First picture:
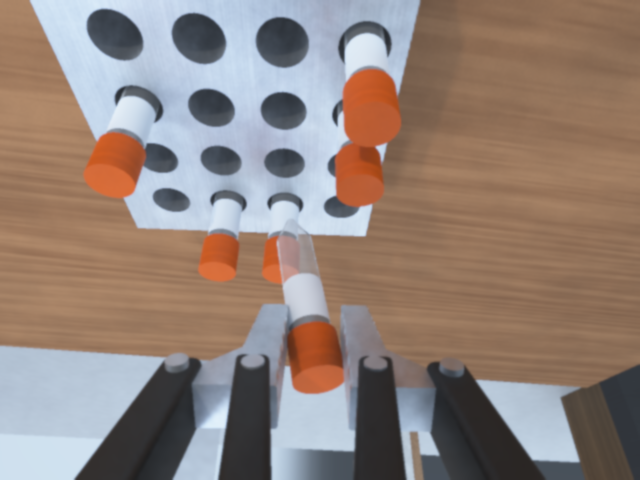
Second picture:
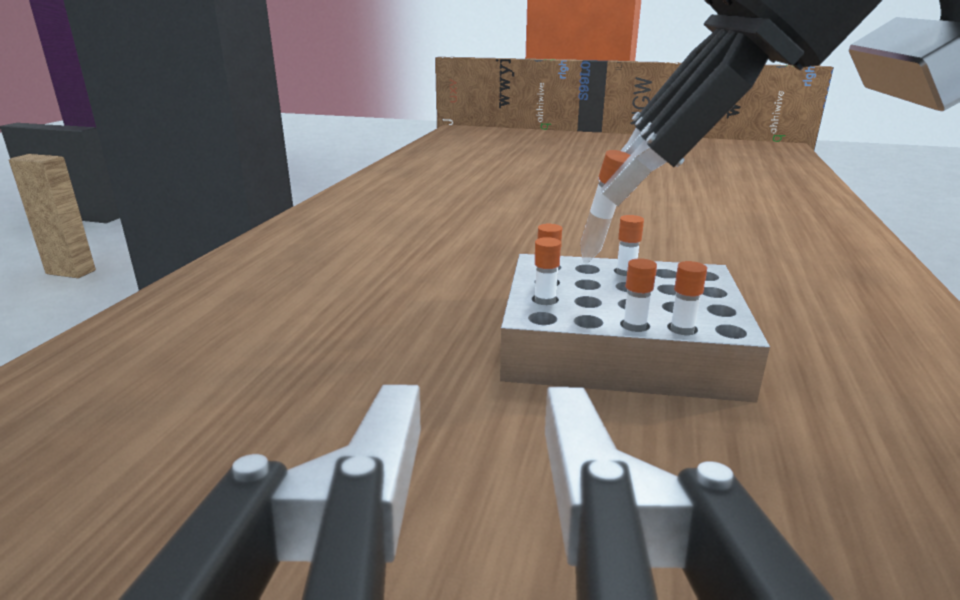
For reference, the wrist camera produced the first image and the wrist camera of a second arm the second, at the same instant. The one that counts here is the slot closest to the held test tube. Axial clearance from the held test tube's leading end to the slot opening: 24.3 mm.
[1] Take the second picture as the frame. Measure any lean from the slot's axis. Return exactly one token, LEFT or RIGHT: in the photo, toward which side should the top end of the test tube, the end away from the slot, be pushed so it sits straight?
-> LEFT
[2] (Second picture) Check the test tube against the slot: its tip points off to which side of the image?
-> Left
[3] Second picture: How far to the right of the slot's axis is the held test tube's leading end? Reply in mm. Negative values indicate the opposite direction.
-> -3.0
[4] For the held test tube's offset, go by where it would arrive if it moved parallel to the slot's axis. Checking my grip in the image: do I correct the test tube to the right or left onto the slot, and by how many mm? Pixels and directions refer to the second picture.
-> Right, 3.0 mm
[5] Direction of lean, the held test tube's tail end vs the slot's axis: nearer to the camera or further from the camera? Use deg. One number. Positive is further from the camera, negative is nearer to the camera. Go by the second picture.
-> -9
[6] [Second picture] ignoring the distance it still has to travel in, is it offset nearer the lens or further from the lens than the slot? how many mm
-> nearer the lens, 3.4 mm
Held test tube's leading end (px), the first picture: (290, 221)
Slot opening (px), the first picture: (284, 163)
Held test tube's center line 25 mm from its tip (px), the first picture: (300, 276)
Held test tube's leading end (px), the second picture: (585, 262)
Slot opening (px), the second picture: (588, 301)
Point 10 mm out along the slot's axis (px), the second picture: (589, 285)
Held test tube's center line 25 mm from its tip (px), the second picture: (599, 220)
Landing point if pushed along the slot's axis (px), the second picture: (582, 304)
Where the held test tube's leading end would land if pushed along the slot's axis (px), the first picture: (293, 170)
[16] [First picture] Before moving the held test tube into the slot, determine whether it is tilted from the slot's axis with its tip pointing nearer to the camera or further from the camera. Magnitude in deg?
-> Further, 12°
